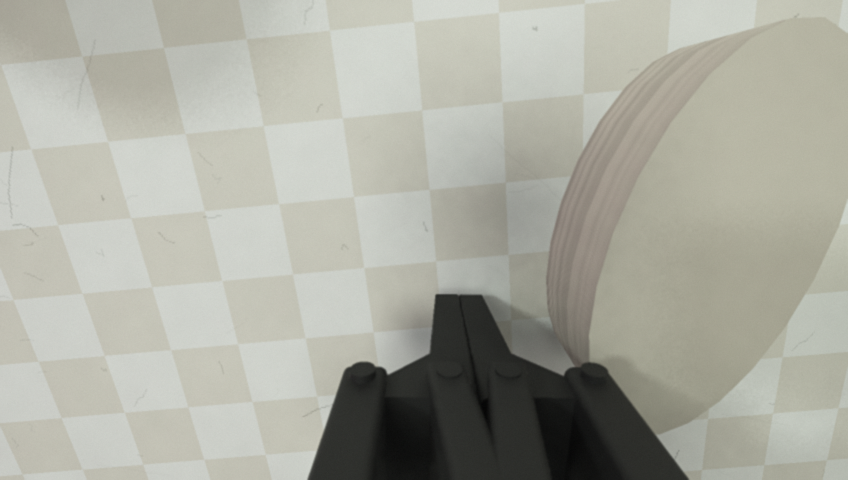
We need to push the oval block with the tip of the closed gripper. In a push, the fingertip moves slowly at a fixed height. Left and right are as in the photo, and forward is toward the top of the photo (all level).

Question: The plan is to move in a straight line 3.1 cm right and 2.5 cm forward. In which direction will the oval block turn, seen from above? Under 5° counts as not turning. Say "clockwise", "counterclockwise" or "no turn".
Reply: no turn

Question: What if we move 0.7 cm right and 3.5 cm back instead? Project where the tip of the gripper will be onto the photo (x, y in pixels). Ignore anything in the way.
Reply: (478, 436)

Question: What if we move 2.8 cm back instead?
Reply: (454, 414)

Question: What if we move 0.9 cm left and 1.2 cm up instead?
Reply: (426, 353)

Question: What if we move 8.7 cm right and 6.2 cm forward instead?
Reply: (835, 91)

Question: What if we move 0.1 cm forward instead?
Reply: (457, 325)
